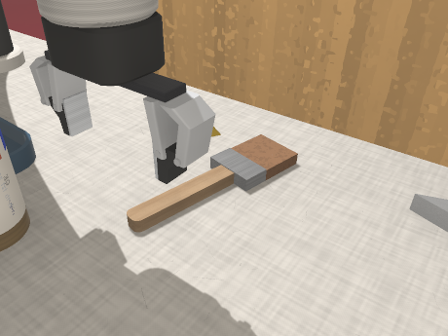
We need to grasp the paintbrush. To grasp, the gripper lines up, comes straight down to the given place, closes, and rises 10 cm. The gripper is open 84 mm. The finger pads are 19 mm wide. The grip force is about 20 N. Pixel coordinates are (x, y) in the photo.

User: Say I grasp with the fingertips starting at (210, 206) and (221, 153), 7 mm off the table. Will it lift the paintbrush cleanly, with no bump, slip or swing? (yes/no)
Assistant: no
